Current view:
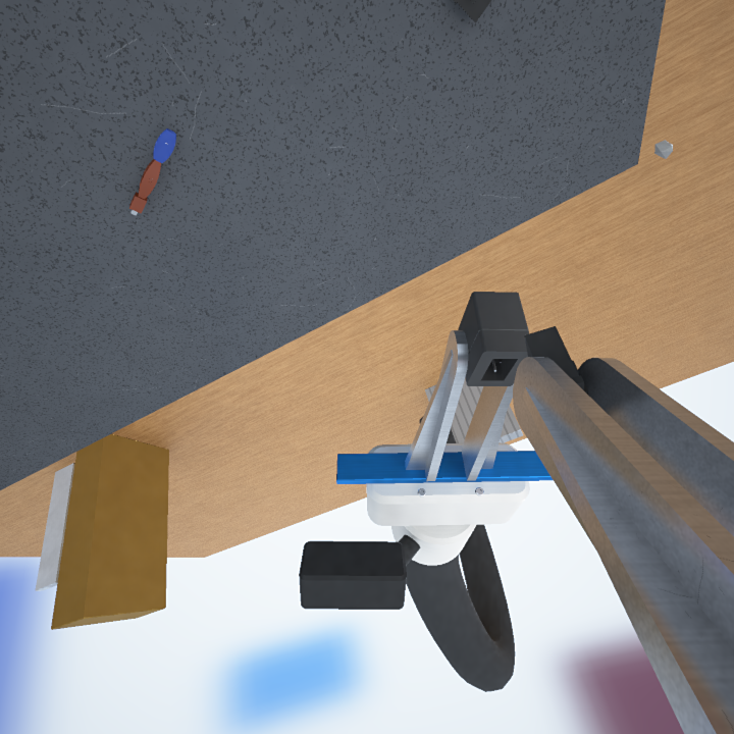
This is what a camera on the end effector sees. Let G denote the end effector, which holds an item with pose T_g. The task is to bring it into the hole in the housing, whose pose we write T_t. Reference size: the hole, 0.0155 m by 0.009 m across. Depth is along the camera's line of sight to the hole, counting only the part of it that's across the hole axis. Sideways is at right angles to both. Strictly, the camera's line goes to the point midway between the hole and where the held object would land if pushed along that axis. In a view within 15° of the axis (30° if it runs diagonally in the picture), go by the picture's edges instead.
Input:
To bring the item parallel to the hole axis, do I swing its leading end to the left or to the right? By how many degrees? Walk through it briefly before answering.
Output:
Leading end at (541, 345)
10 mm back along its center line: (552, 372)
If it were straight, that would be at (549, 374)
The difference has a component of 3.5 px to the right
At about 3.85 px/mm, that's 3.5 / 3.85 = 0.9 mm
Its rear end leans asin(0.9 / 10) = 5° that way, so its leading end points to the left
=> 5° right
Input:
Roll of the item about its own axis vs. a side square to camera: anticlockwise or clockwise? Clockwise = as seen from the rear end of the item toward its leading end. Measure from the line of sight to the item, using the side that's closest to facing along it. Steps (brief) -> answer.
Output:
Across its leading end, its midline runs from (526, 349) to (556, 341)
Square to the camera, that would run from (527, 350) to (556, 339)
So it's rolled about 9° clockwise
=> Clockwise
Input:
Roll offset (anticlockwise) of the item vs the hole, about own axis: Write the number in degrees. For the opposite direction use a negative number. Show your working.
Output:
Across its leading end, its midline runs from (526, 349) to (556, 341)
Matched to the hole, that would run from (527, 345) to (555, 345)
So it's rolled about 25° anticlockwise
=> +25
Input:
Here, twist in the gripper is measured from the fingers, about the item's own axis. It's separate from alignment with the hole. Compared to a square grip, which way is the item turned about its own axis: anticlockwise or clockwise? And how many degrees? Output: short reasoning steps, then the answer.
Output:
Across its leading end, its midline runs from (526, 349) to (556, 341)
Square in the fingers, that would run from (527, 345) to (555, 345)
So it's rolled about 25° anticlockwise
=> 25° anticlockwise
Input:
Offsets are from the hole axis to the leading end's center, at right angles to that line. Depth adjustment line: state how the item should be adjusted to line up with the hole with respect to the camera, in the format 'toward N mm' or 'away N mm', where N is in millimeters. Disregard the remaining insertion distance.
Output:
away 24.5 mm
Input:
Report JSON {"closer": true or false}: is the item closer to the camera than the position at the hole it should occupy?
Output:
{"closer": true}
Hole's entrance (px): (498, 370)
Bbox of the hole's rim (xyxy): [480, 358, 518, 380]
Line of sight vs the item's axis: 55°
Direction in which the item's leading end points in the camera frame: [-0.07, -0.80, 0.60]
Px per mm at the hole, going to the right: 2.8
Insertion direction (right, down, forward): [-0.01, -0.86, 0.51]
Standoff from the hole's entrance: 8.6 mm
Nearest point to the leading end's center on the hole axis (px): (502, 390)
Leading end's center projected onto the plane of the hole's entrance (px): (534, 322)
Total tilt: 7°
